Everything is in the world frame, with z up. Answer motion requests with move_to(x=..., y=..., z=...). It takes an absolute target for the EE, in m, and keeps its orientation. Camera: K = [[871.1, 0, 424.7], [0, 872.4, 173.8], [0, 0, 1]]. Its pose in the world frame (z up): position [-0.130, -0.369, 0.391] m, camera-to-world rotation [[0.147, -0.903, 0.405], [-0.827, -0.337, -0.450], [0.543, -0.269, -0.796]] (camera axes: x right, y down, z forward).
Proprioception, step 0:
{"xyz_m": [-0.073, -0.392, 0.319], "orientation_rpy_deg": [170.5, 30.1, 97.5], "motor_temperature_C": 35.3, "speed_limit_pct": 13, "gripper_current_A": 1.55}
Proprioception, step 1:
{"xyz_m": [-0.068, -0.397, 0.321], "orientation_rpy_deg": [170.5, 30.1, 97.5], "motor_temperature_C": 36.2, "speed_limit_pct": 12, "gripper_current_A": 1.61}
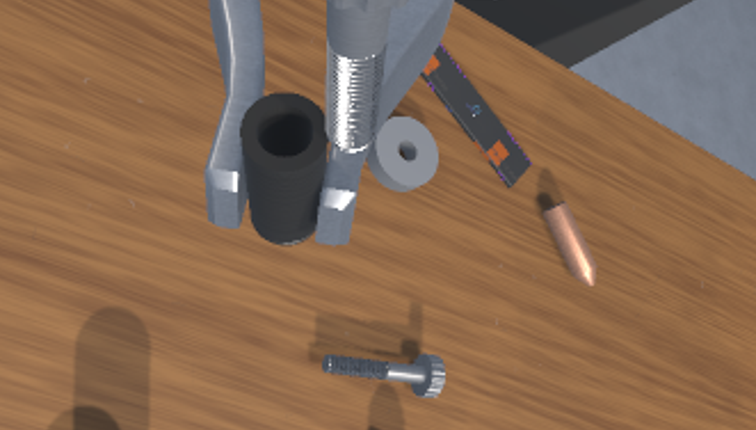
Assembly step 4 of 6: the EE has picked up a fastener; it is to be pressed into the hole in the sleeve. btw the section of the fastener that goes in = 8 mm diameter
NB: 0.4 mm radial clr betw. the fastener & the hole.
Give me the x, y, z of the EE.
[-0.068, -0.397, 0.321]
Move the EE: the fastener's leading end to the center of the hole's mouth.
move_to(x=-0.070, y=-0.388, z=0.317)
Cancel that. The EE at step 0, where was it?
[-0.073, -0.392, 0.319]
